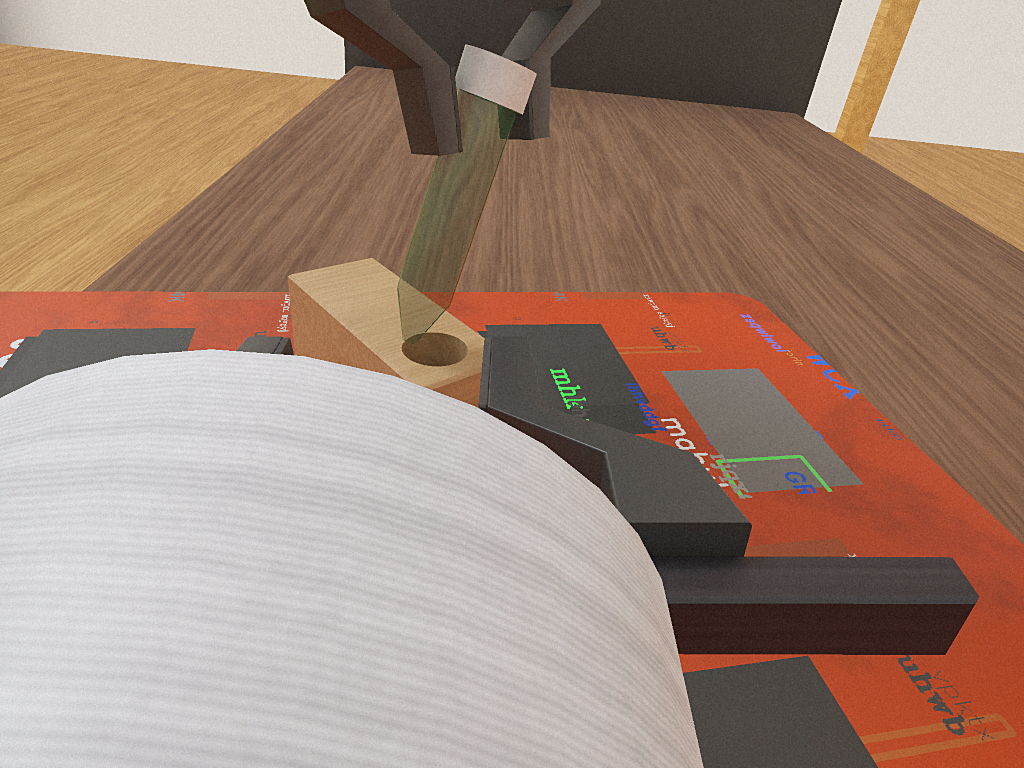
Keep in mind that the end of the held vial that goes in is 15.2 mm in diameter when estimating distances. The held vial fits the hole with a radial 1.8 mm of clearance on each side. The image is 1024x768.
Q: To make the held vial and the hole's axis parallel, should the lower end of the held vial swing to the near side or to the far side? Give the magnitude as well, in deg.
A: 11° to the far side

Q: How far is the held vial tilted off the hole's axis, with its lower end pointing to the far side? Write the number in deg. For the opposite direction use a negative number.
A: -11

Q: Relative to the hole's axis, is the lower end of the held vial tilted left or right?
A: left

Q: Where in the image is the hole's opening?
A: (434, 348)

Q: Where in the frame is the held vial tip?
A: (409, 340)

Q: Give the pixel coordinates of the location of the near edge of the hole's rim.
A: (435, 366)

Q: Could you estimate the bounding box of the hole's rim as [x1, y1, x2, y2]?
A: [401, 332, 467, 366]

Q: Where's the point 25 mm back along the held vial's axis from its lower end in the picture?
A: (436, 256)

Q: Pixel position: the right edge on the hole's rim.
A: (467, 349)

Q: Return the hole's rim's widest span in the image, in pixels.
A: 66

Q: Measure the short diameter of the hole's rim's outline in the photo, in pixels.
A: 34

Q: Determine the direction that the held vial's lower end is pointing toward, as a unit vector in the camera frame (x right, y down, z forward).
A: [-0.35, 0.87, 0.34]

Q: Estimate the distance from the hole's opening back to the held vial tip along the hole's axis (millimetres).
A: 2.8

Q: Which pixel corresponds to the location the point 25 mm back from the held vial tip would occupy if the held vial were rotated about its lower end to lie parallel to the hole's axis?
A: (410, 257)

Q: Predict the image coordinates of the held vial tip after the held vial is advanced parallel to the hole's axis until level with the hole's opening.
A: (409, 349)
